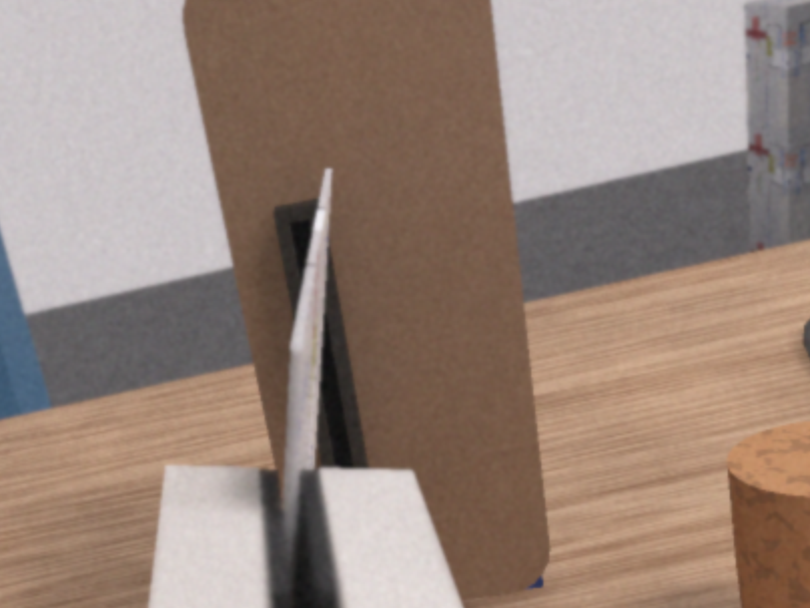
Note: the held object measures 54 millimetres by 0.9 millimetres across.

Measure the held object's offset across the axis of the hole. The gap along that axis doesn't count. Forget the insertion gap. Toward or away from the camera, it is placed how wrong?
Too much toward the camera
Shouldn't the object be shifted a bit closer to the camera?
No
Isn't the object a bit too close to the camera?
Yes
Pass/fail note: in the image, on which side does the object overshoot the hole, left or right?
Left
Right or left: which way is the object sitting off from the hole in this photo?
left
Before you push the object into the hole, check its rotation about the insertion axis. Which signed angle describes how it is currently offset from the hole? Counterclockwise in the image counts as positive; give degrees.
-13.3°
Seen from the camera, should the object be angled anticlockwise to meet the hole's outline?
Yes
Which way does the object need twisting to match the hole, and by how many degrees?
Counterclockwise, 13.3°
